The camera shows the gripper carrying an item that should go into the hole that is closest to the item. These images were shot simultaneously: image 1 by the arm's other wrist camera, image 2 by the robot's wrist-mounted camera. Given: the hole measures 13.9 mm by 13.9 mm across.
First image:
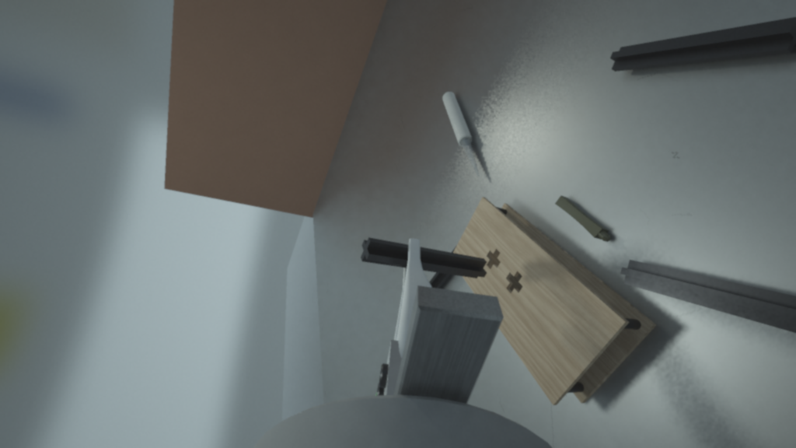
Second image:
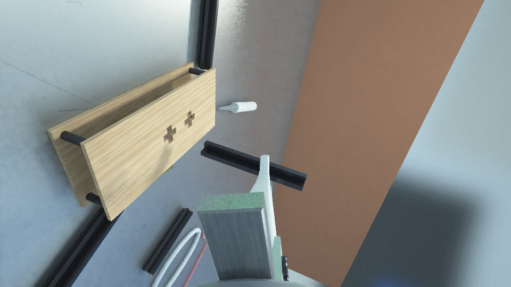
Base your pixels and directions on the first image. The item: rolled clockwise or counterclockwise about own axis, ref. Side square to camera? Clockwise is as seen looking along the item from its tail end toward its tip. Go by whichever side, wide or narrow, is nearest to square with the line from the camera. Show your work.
Across its tip, its midline runs from (475, 276) to (485, 260)
Square to the camera, that would run from (479, 278) to (481, 258)
So it's rolled about 32° clockwise
=> Clockwise
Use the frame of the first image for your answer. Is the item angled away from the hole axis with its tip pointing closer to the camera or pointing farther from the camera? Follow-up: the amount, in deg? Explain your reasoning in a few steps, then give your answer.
Tip at (480, 268)
50 mm back along its center line: (405, 256)
If it were straight, that would be at (405, 256)
The difference has a component of 0.0 px closer to the camera
At about 0.88 px/mm, that's 0.0 / 0.88 = 0.0 mm
Its tail end leans asin(0.0 / 50) = 0° that way
=> 0°
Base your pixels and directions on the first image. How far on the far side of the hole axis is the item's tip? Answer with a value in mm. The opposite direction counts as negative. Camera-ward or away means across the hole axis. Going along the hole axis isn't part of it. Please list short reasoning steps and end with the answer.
The first image: tip at (480, 268), hole at (514, 282)
The second image: tip at (205, 148), hole at (170, 134)
Let g be the gap along the axis, d the offset away from the first image's camera, and s the offset downward in the first image
s ≈ -5.0 mm
In the first image it looks 19.1 mm out along the axis: 0.7 g + 0.72 d + 0.01 s = 19.1
In the second image it looks 1.2 mm across the axis (down is positive): -0.96 d - 0.28 s = 1.2
Solving: g = 27.1 mm, d = 0.2 mm
=> 0.2
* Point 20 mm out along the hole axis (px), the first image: (489, 278)
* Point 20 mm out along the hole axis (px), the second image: (194, 142)
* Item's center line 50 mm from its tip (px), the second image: (271, 171)
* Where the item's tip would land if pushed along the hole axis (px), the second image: (173, 137)
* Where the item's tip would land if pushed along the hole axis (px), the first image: (514, 274)
